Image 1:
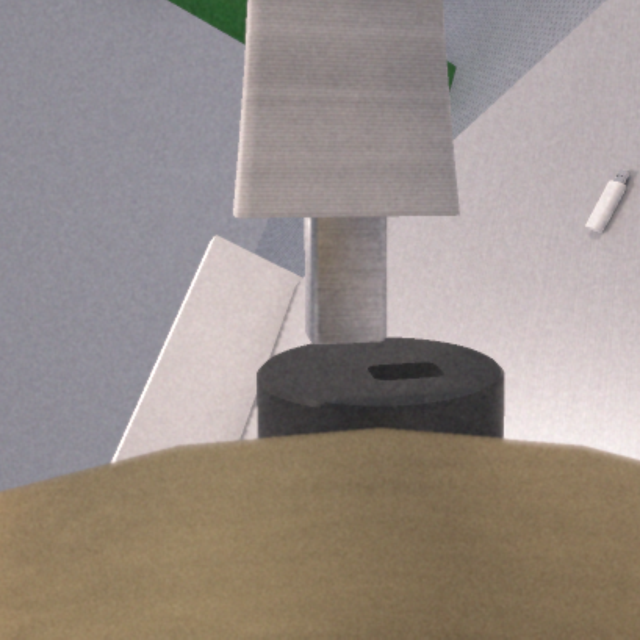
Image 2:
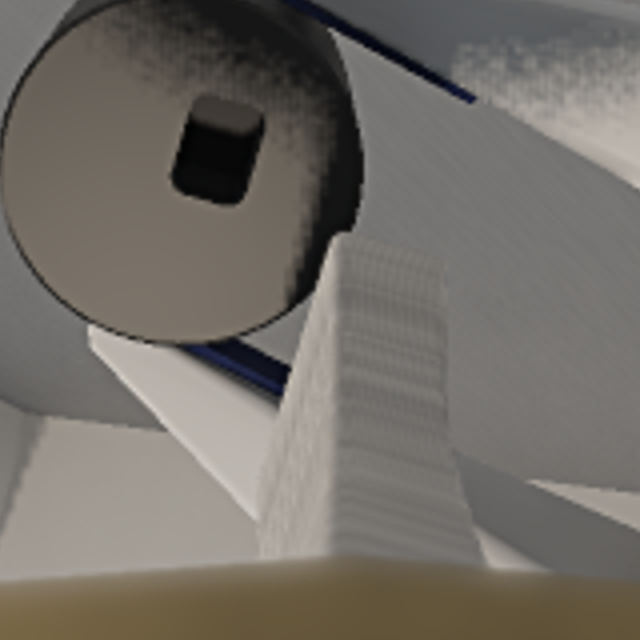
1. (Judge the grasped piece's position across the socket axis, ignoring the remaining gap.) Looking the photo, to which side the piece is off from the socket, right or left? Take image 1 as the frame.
Left
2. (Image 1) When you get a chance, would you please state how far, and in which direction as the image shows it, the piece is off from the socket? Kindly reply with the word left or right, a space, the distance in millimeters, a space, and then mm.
left 6.8 mm
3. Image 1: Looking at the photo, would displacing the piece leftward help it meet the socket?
No
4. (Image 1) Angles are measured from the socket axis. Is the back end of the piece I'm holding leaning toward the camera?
No.
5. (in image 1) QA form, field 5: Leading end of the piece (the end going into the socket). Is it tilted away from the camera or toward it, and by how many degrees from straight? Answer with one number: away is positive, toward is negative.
-3°
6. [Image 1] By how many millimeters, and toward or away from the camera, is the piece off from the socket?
16.5 mm toward the camera.
